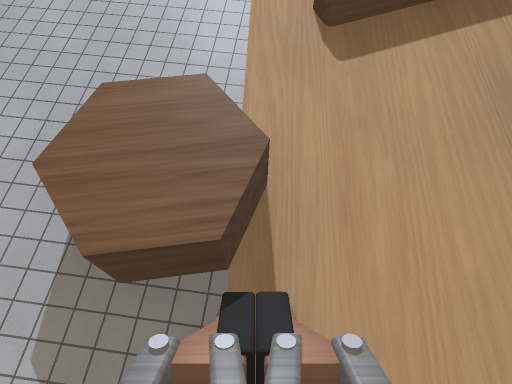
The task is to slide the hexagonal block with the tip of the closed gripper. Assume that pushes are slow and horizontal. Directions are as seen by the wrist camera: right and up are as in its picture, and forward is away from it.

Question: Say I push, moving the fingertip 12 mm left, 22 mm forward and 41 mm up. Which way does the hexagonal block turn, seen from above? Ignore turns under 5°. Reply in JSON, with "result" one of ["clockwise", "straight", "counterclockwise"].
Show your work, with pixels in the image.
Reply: The push goes from (255, 315) to (222, 179).
In the image, it goes mostly up.
The center of mass is at (164, 175). Projected to the push's height, it's at (168, 185).
The push's line passes right of the center of mass.
Pushing up, right of the center of mass, turns it counterclockwise.
Answer: {"result": "counterclockwise"}
